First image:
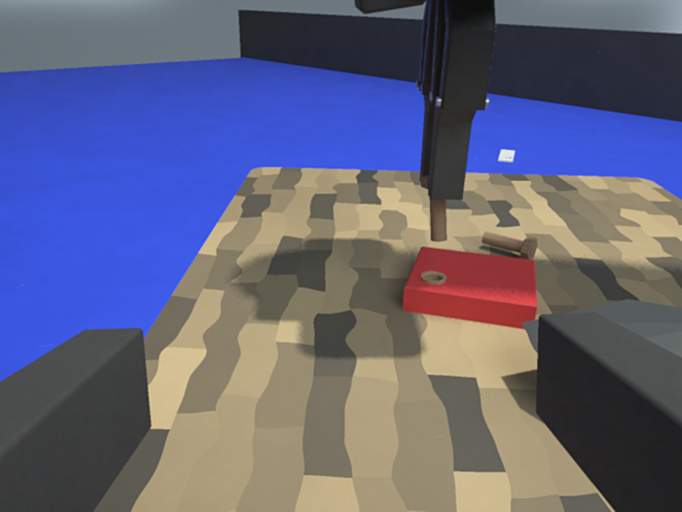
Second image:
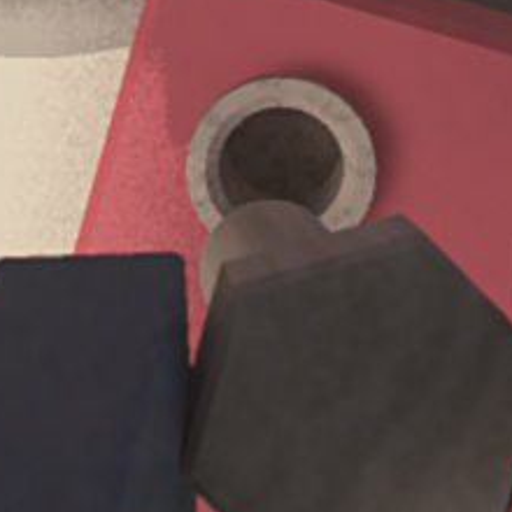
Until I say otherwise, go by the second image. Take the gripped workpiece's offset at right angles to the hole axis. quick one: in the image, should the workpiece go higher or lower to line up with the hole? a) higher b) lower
a
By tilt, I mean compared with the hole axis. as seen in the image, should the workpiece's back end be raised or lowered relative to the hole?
it should be lowered.
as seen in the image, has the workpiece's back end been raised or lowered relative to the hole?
it's been raised.
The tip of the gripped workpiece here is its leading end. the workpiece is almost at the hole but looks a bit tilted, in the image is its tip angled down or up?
its tip is angled down.
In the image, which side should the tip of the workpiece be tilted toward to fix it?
Right
